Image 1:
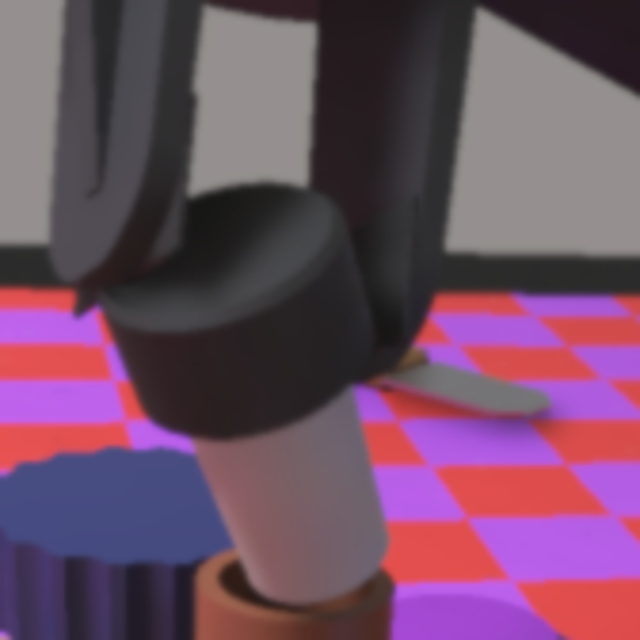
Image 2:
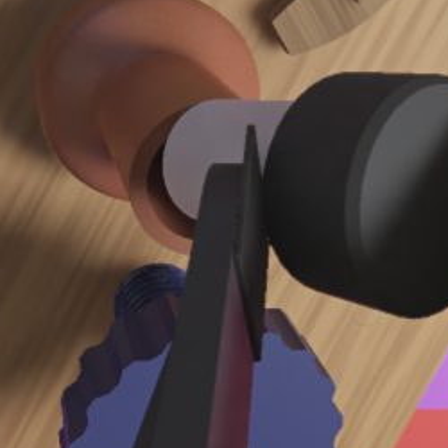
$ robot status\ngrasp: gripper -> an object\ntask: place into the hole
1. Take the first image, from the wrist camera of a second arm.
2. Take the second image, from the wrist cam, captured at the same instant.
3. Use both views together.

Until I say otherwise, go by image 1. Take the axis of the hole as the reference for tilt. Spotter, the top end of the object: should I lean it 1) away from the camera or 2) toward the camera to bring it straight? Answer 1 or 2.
1

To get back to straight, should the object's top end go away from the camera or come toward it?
Away

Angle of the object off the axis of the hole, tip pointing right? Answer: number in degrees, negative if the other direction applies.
+17.0

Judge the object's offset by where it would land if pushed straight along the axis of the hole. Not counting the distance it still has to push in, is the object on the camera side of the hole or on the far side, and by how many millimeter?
On the camera side, 4 mm.

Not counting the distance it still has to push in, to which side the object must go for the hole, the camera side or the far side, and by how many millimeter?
To the far side, 4 mm.
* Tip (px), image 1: (318, 553)
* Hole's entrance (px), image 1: (296, 580)
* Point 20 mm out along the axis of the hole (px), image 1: (303, 414)
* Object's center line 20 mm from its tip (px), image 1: (270, 409)
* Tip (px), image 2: (216, 160)
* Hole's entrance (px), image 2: (212, 181)
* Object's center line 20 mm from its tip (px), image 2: (314, 177)
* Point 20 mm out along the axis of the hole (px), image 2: (248, 232)
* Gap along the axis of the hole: 5 mm
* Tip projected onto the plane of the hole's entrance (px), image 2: (208, 150)
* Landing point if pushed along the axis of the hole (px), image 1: (316, 595)

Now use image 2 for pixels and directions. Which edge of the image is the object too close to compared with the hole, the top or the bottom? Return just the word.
top

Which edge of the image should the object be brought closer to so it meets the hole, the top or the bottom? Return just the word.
bottom

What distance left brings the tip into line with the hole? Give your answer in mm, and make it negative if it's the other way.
0

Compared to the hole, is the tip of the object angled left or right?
Left.

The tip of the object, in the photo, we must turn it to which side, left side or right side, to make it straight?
right
